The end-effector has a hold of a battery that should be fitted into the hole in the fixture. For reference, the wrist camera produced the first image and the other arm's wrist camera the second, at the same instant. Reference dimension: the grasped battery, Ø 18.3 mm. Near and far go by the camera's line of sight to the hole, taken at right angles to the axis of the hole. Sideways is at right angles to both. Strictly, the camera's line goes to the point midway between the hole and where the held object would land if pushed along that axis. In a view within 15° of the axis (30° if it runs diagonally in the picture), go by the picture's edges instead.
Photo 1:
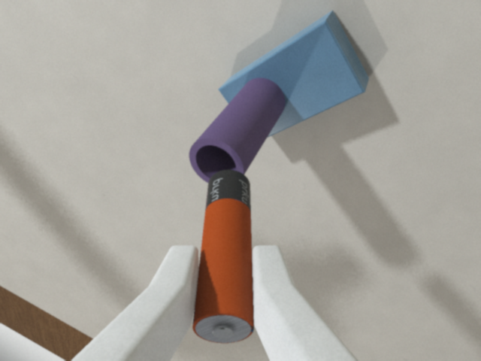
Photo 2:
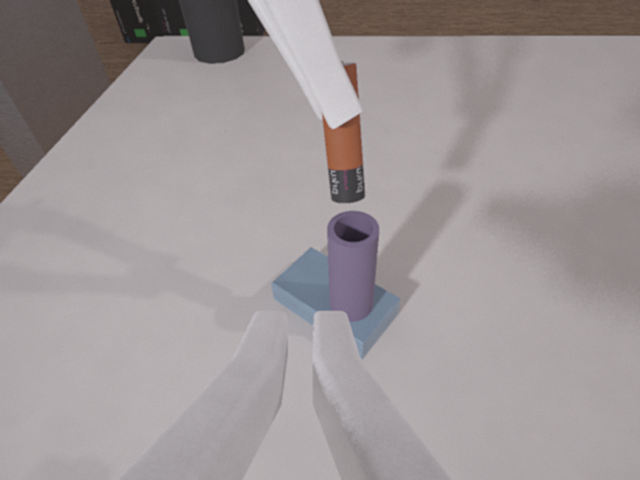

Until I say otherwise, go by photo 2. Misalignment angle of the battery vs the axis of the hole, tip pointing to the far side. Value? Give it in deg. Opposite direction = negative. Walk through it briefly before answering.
If it were straight, the battery would be seen about 49° from end-on
It's seen about 70° from end-on
Its rear end leans 70 - 49 = 21° to the far side, so its tip points to the near side
Answer: -21
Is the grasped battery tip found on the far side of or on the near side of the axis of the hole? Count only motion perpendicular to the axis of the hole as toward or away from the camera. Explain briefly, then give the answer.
Photo 2: tip at [348, 197], hole at [353, 228]
Photo 1: tip at [229, 185], hole at [215, 164]
Let g be the gap along the axis, d the offset away from photo 2's camera, and s the offset to the right in photo 2
s ≈ -2.8 mm
In photo 2 it looks 15.9 mm out along the axis: 0.71 g + 0.7 d + 0.01 s = 15.9
In photo 1 it looks 10.1 mm across the axis (right is positive): 0.97 d + 0.25 s = 10.1
Solving: g = 11.5 mm, d = 11.1 mm
Answer: Far side
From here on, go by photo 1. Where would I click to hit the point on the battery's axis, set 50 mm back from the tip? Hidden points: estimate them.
[225, 285]
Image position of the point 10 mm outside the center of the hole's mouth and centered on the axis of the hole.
[206, 176]
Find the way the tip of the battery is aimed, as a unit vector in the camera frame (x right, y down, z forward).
[0.00, -0.66, 0.76]
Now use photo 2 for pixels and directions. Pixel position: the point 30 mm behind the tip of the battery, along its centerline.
[343, 140]
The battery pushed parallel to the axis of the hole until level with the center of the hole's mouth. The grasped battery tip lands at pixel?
[348, 213]
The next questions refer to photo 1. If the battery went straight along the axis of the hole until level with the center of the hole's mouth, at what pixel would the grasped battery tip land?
[238, 170]
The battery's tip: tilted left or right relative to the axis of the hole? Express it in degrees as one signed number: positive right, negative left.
-19
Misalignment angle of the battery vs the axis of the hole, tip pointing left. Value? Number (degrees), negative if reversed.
+19
